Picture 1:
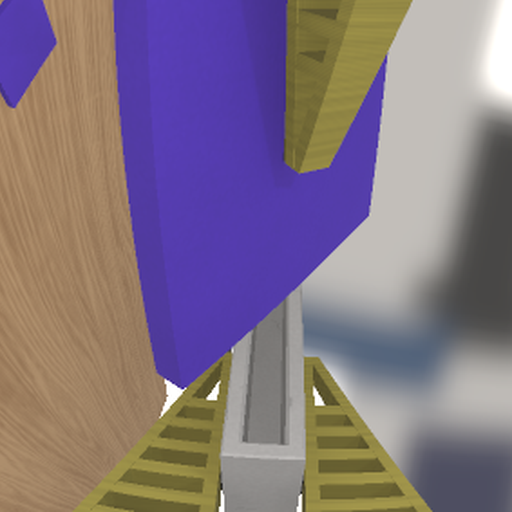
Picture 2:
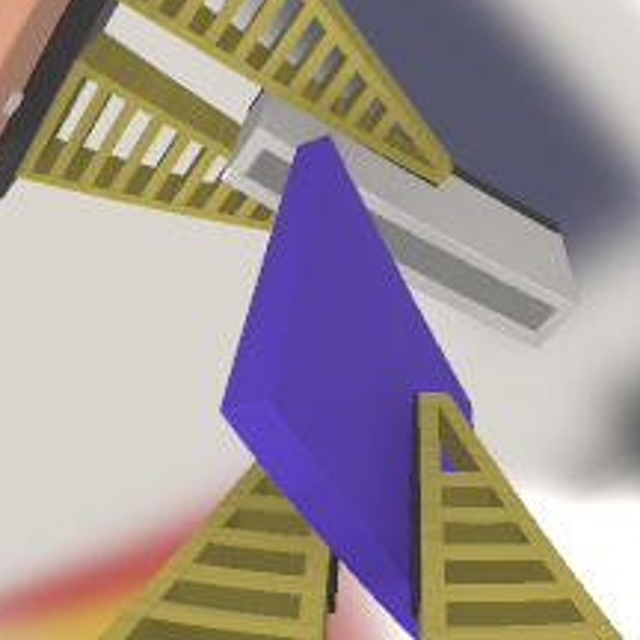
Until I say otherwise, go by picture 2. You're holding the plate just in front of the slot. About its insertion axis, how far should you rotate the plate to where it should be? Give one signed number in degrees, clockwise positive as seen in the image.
-33°
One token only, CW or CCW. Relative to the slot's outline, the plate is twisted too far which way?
CW
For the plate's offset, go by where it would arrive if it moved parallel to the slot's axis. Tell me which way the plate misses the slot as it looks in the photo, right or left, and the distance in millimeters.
Left, 3 millimeters
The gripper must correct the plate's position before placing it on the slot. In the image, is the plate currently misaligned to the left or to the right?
To the left
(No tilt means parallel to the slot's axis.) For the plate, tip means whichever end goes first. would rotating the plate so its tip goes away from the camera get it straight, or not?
no
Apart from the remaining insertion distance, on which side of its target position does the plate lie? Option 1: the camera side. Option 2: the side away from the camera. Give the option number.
2
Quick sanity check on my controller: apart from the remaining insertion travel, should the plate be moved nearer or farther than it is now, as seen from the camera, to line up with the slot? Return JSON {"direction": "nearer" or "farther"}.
{"direction": "nearer"}
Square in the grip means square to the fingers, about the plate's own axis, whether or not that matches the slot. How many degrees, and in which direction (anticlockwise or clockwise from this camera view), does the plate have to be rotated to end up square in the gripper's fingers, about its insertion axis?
25°, clockwise
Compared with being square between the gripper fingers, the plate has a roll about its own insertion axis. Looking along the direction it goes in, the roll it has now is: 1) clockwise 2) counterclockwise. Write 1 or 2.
2
